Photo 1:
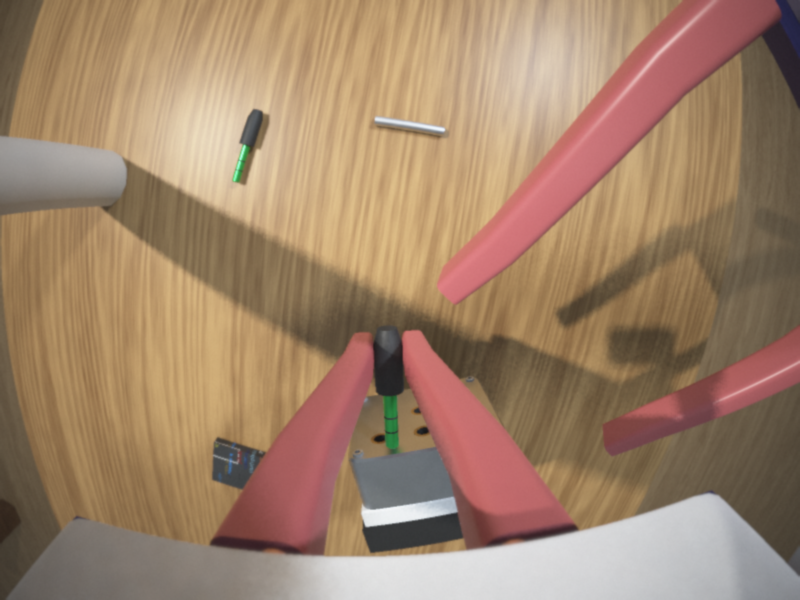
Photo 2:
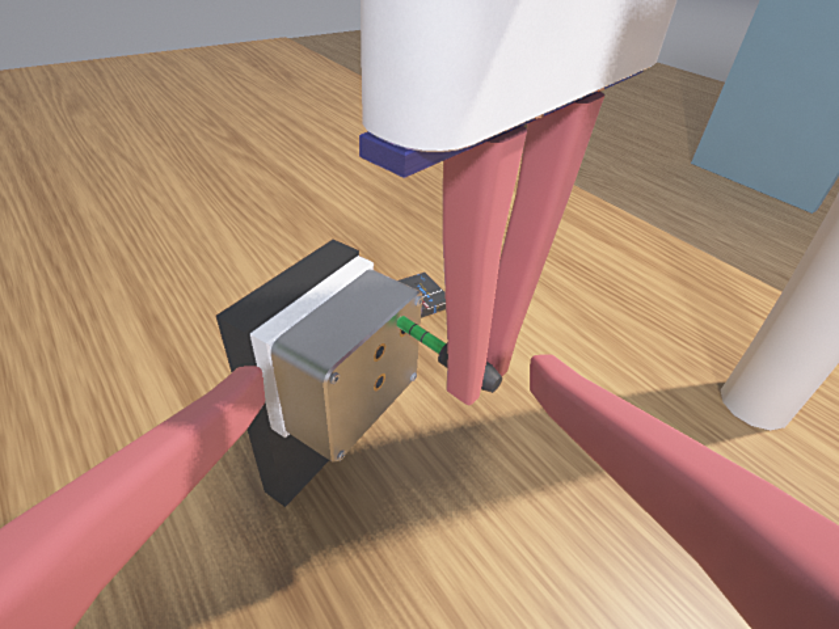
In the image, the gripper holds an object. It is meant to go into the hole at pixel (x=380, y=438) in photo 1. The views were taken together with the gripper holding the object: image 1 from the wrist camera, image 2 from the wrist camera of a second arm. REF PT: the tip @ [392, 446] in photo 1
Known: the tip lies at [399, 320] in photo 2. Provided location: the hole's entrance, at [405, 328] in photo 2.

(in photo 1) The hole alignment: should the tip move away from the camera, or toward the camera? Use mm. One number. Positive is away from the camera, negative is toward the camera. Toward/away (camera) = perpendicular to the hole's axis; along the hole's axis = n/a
+10.3

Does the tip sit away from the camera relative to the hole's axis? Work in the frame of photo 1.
no

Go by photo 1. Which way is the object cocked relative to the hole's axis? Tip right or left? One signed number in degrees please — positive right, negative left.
-8.7

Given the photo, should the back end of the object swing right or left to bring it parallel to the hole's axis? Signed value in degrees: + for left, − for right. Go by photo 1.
+8.7

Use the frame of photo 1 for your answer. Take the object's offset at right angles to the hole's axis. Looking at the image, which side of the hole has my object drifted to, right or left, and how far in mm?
Right, 4.6 mm

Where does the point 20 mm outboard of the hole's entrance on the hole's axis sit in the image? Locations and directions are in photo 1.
[372, 403]

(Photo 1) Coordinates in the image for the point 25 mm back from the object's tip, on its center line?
[390, 400]

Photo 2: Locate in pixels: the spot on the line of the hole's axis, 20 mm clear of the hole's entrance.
[438, 344]

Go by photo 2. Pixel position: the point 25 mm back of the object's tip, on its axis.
[438, 346]

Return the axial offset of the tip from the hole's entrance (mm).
0.5

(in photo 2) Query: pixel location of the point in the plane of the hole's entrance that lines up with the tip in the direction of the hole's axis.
[398, 320]

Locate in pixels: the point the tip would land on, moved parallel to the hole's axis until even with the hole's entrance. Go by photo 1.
[392, 447]
